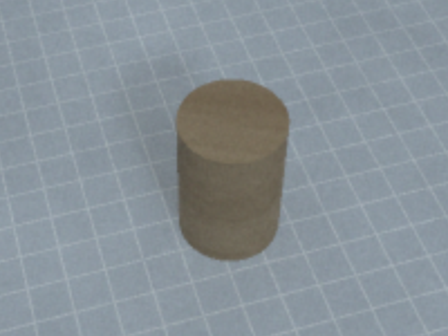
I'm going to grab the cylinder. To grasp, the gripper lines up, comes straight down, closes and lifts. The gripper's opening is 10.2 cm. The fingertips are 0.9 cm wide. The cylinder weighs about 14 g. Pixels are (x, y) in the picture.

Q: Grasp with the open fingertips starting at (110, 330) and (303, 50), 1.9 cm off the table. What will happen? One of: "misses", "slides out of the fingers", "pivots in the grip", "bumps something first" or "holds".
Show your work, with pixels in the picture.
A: Way in: clear.
The fingers overlap it by 2.1 cm from their tips.
Width at the pads: 2.6 cm
Once gripped, the pads press on it head-on.
Weight: about 14 g
Center of mass: (230, 172), 0.3 cm horizontally from the middle of where it's gripped
The pads can hold that.
Answer: holds
